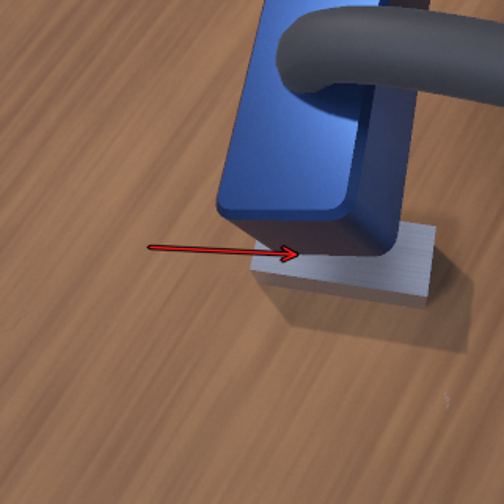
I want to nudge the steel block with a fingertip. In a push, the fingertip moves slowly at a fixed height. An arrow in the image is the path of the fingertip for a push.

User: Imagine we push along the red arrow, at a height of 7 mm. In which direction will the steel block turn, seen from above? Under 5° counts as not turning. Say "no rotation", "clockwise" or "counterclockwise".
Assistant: no rotation
